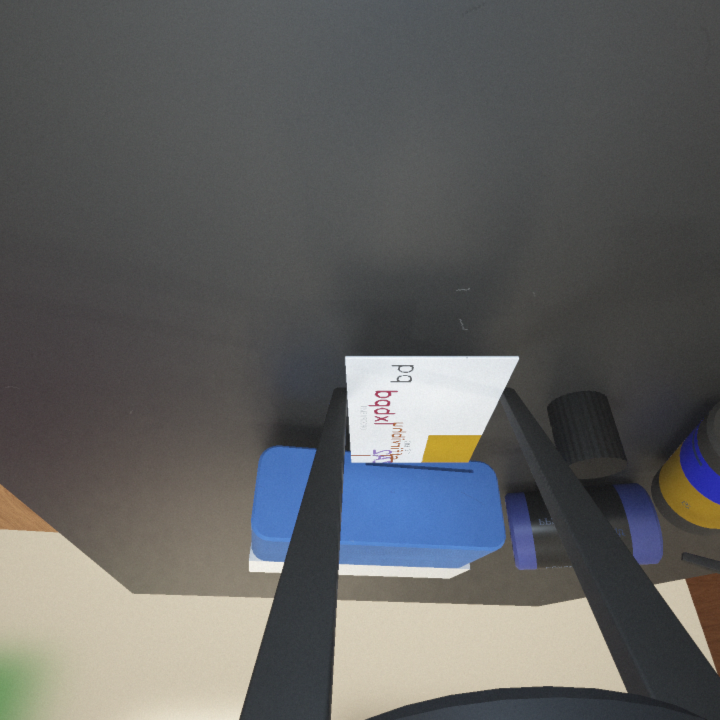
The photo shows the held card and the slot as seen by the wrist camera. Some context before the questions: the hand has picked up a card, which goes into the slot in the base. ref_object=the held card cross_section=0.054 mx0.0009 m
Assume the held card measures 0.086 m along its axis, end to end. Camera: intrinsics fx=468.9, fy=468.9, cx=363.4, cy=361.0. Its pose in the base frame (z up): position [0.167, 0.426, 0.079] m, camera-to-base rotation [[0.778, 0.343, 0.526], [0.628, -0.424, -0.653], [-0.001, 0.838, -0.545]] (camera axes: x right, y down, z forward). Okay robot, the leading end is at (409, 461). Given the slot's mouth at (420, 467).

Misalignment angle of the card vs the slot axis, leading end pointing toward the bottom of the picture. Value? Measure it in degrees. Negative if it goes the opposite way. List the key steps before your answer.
Leading end at (409, 461)
50 mm back along its center line: (420, 411)
If it were straight, that would be at (446, 414)
The difference has a component of 1.6 px toward the top of the picture
At about 2.4 px/mm, that's 1.6 / 2.4 = 0.7 mm
Its back end leans asin(0.7 / 50) = 1° that way, so its leading end points toward the bottom of the picture
Answer: 1

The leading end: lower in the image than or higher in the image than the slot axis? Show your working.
Leading end at (409, 461), slot at (420, 467)
Gap along the axis ≈ 11.3 mm
Pushed straight in, it lands at (403, 470)
Its miss has a component of 3.8 px toward the bottom of the picture
Scale that way ≈ 1.99 px/mm
Offset = 3.8 / 1.99 = 1.9 mm
Answer: lower

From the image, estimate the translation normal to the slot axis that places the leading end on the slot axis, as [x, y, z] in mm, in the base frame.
[7.8, 4.1, -1.9]

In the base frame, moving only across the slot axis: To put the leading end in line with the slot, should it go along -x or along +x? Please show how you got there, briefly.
Move right ≈ 8.8 mm, along [0.89, 0.46, 0.00]
Move toward the bottom of the picture ≈ -1.9 mm, along [0.00, 0.00, 1.00]
x: 8.8 × 0.89 + -1.9 × 0.0 = 7.8 mm
Answer: +x

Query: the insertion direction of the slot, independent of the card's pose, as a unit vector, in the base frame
[0.46, -0.89, 0.00]

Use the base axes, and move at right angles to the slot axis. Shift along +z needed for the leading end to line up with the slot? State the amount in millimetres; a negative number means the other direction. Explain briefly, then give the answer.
Move right ≈ 8.8 mm, along [0.89, 0.46, 0.00]
Move toward the bottom of the picture ≈ -1.9 mm, along [0.00, 0.00, 1.00]
z: 8.8 × 0.0 + -1.9 × 1.0 = -1.9 mm
Answer: -1.9

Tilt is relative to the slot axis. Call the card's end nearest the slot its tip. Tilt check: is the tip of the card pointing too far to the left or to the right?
right
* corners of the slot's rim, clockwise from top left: (366, 461), (471, 469), (472, 472), (366, 465)
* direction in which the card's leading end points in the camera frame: [0.00, 0.56, 0.83]
